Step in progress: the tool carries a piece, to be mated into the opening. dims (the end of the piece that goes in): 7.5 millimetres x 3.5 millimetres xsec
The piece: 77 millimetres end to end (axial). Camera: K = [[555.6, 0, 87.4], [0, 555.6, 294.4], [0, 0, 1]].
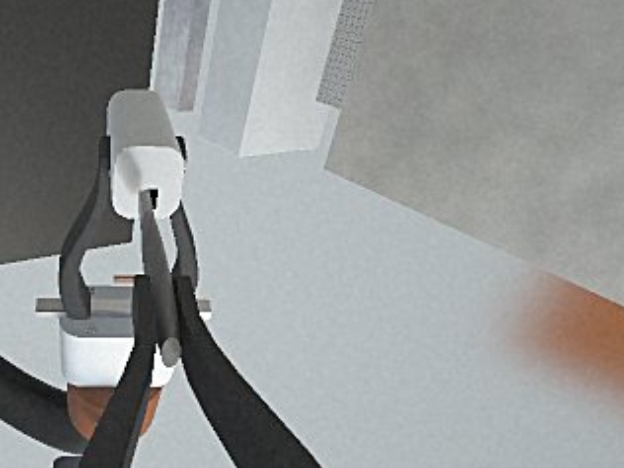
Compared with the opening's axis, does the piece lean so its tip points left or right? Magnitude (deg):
0°
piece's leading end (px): (143, 199)

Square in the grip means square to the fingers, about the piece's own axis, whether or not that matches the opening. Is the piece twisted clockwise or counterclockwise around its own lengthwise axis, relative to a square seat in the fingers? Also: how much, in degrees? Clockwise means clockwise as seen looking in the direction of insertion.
counterclockwise, 2°

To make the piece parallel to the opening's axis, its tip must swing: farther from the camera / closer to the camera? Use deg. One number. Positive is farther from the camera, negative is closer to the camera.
0

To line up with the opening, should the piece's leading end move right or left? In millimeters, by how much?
right, 3 mm
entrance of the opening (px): (151, 198)
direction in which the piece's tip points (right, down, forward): [0.00, -0.59, 0.80]
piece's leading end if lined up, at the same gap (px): (152, 203)
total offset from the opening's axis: 4 mm
